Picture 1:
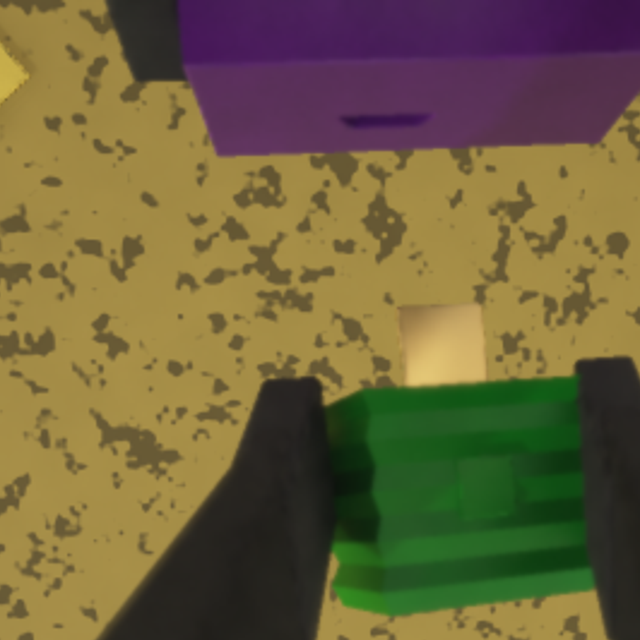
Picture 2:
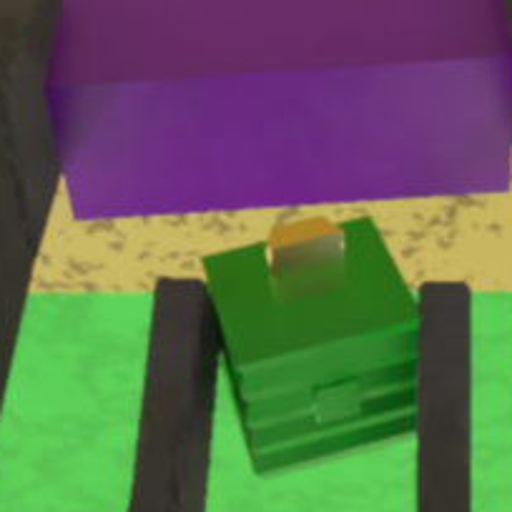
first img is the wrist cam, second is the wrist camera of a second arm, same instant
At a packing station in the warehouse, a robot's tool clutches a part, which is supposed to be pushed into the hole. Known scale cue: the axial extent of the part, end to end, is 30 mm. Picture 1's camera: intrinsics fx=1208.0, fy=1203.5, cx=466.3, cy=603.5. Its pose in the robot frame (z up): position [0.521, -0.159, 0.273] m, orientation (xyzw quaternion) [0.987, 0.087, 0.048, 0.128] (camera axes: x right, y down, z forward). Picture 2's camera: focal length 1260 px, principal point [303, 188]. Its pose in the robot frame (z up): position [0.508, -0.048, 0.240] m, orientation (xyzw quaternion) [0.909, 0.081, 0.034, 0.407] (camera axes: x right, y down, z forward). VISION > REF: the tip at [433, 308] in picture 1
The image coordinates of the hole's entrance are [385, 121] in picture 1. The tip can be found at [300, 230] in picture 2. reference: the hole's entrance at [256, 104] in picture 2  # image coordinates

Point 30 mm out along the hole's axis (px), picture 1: [406, 421]
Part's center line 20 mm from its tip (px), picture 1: [453, 502]
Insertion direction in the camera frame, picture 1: [-0.06, -0.99, -0.11]
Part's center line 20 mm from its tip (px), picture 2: [315, 351]
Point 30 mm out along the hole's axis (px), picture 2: [276, 302]
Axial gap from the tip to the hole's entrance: 0.0186 m
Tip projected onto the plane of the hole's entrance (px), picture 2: [290, 101]
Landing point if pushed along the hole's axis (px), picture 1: [421, 120]
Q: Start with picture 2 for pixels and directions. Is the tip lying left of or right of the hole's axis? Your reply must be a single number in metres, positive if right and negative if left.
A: +0.0037
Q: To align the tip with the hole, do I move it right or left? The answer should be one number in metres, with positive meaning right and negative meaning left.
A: -0.0037
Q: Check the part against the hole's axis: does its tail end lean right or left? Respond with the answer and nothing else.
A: Right
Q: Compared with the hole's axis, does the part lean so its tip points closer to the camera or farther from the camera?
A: Farther
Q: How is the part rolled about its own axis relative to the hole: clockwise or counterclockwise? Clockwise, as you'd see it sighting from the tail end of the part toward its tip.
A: Clockwise
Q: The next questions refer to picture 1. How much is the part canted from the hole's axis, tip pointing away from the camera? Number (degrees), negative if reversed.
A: +2
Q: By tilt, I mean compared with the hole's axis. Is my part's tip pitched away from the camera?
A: Yes.
